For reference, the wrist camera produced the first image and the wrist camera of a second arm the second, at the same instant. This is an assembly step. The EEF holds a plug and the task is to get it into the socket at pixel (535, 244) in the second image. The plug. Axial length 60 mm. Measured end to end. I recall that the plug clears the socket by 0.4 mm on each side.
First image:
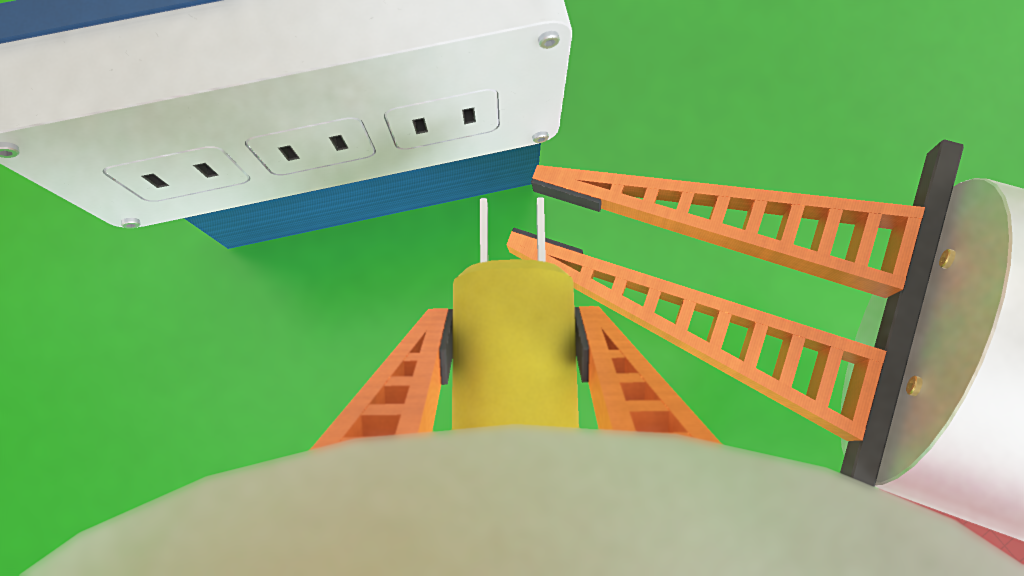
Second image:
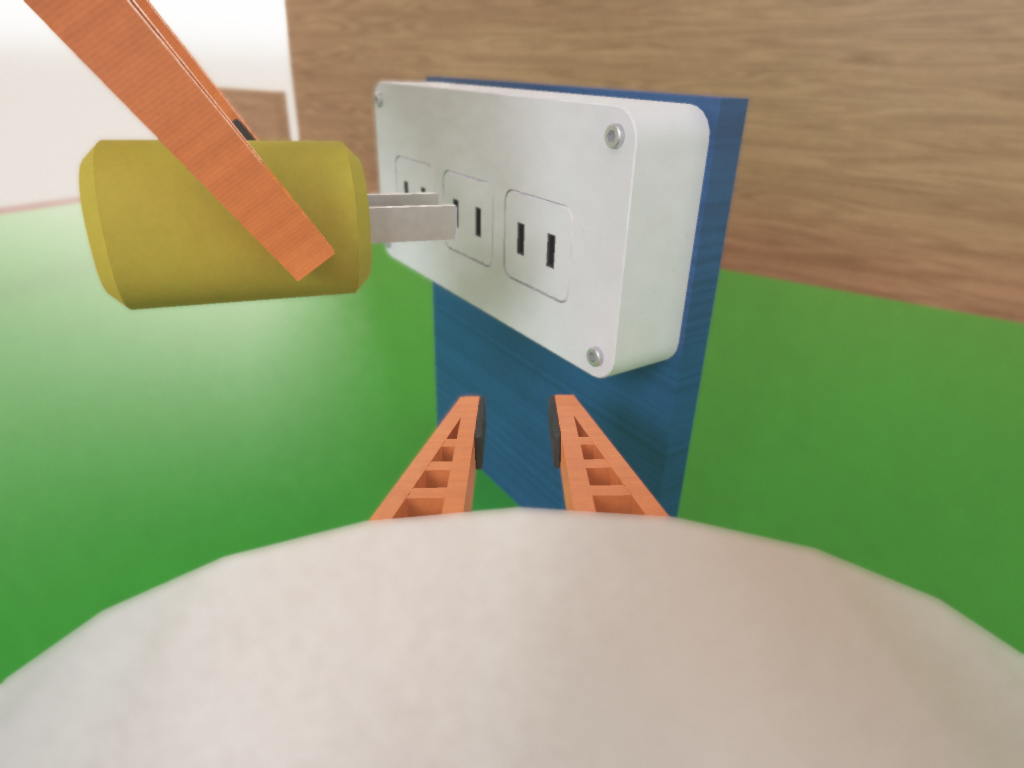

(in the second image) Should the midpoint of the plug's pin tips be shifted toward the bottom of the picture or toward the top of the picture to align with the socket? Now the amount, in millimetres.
down, 9 mm
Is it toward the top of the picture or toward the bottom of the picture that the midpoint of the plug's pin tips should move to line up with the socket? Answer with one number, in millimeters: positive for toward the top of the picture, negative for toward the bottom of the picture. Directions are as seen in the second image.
-9
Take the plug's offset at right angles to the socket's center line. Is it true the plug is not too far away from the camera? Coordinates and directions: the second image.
Yes
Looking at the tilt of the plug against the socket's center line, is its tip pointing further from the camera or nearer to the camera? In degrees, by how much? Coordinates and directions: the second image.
nearer, 11.2 deg
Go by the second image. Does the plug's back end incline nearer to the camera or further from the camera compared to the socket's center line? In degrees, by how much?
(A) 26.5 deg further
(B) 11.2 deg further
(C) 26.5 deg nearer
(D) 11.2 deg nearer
B
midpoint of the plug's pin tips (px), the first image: [512, 202]
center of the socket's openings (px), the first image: [444, 121]
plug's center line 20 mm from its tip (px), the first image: [513, 287]
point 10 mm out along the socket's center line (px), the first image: [452, 156]
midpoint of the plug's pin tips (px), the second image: [447, 214]
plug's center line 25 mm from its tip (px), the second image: [316, 219]
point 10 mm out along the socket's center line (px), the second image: [500, 250]
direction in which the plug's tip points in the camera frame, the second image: [0.93, -0.12, 0.35]
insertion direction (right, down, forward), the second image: [0.83, -0.22, 0.50]
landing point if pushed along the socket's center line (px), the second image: [565, 202]
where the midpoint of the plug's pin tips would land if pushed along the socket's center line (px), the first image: [484, 87]
